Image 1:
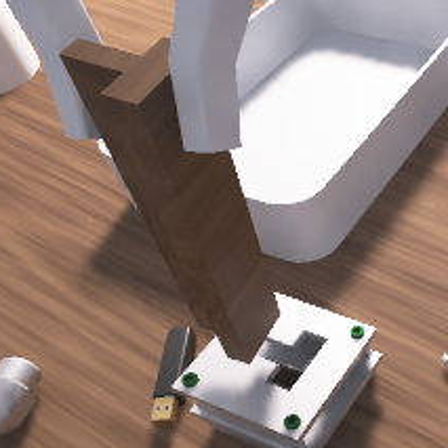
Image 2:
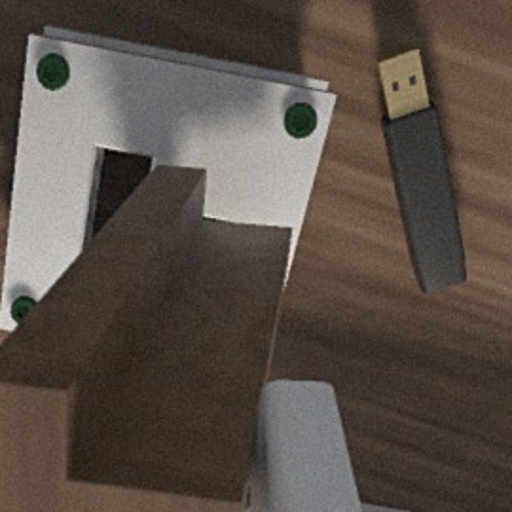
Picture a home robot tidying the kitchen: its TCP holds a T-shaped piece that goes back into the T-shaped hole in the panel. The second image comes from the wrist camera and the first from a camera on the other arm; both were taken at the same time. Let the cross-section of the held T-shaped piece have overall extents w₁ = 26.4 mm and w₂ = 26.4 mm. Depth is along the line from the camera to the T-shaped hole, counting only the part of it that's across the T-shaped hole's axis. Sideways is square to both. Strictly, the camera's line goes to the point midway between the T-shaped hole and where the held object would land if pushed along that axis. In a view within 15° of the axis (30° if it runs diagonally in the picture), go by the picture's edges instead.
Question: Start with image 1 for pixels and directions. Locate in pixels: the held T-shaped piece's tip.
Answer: (234, 329)
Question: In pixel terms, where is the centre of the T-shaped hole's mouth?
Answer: (279, 352)
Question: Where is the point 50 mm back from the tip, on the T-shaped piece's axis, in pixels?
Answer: (192, 232)
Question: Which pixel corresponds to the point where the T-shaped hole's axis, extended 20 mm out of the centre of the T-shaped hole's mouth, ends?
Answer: (264, 320)
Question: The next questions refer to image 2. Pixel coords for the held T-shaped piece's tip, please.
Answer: (221, 241)
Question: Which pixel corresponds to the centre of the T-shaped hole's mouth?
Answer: (153, 231)
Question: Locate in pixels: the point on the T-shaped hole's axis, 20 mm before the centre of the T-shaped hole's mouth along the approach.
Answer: (145, 260)
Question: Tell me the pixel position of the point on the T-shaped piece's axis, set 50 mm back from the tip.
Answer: (183, 330)
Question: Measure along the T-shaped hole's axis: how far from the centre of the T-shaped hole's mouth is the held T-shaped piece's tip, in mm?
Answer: 12.7 mm
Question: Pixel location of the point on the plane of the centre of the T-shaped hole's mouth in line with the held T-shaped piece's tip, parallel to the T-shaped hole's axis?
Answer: (221, 223)
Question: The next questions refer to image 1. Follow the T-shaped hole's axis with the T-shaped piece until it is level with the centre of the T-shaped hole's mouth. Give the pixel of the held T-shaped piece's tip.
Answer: (245, 349)
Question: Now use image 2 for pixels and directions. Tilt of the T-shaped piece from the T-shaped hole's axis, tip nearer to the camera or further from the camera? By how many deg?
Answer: 0°
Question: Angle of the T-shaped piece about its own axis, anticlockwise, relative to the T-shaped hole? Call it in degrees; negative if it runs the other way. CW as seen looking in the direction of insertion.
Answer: +8
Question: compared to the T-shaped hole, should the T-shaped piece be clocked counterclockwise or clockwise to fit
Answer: clockwise
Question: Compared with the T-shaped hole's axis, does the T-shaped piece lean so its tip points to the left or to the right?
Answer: Right
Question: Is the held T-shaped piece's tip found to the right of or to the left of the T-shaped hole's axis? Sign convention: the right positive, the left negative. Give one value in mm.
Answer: +13.7
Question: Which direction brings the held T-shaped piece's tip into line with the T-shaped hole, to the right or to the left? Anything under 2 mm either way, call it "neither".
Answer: Left
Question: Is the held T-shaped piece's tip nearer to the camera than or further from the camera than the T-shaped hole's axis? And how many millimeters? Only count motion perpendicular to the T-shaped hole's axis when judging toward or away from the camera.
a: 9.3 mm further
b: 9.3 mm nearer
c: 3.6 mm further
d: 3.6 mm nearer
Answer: d
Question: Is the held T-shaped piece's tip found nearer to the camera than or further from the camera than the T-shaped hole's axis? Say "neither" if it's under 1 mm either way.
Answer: Nearer
